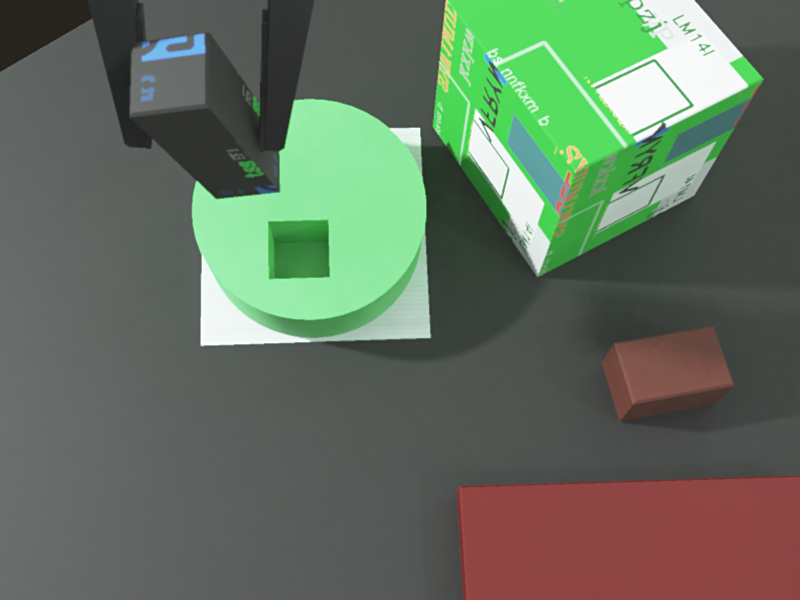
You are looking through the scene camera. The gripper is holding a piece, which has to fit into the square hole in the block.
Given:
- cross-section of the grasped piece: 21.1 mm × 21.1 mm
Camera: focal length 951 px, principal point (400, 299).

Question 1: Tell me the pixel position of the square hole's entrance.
(298, 249)
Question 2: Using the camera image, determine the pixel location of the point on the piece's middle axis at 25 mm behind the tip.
(221, 134)
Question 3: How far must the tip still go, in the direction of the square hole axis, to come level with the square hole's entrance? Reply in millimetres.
59.5 mm
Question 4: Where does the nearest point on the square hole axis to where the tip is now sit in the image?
(286, 191)
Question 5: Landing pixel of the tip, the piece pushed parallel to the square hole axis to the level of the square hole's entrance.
(267, 227)
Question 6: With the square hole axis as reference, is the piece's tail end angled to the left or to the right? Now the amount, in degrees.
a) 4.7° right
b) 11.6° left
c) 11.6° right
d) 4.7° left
b
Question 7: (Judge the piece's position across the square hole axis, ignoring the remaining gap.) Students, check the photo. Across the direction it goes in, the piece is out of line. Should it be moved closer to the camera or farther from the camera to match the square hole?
Closer
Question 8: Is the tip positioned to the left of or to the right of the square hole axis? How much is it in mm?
Left, 9.4 mm
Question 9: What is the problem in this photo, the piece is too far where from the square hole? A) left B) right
A
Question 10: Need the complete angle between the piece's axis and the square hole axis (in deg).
11.8°
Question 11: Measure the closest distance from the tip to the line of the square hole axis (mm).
14.9 mm
